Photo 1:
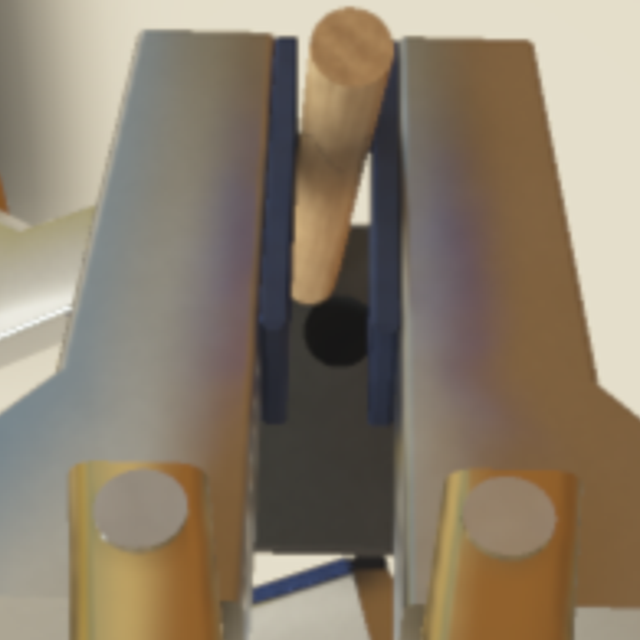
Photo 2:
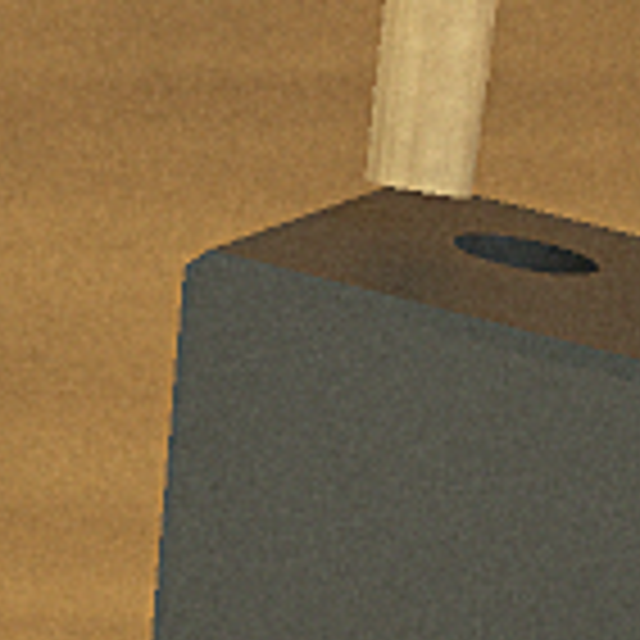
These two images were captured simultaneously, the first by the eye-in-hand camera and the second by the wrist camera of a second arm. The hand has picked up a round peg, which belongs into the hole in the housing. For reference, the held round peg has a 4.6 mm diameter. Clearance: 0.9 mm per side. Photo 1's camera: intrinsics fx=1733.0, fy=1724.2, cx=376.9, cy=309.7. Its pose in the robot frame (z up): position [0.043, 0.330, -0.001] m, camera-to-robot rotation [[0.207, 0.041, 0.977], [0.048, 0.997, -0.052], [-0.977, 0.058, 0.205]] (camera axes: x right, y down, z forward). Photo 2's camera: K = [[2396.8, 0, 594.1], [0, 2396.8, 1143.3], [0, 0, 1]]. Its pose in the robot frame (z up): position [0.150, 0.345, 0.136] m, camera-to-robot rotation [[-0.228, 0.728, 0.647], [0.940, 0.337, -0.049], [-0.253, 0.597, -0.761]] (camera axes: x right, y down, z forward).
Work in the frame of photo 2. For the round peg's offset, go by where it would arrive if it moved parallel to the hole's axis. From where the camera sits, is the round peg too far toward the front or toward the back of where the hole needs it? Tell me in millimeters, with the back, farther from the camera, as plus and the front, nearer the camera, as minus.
-1.2 mm

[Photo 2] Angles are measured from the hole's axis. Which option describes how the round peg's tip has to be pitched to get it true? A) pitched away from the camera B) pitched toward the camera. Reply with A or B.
A

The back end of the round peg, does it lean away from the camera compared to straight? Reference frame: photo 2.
Yes
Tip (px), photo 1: (309, 277)
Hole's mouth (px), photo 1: (340, 331)
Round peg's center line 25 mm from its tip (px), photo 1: (323, 203)
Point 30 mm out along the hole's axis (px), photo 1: (306, 277)
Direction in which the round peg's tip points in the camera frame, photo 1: [-0.08, 0.20, 0.98]
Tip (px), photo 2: (418, 189)
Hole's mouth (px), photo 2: (525, 254)
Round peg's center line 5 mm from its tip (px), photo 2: (433, 62)
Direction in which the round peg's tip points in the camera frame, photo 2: [-0.15, 0.91, 0.39]
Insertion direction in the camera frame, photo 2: [-0.18, 0.84, 0.52]
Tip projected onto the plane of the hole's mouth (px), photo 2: (412, 238)
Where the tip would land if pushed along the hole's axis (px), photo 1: (311, 281)

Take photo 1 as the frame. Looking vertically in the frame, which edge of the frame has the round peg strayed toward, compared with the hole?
The top edge

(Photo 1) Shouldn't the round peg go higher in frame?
No
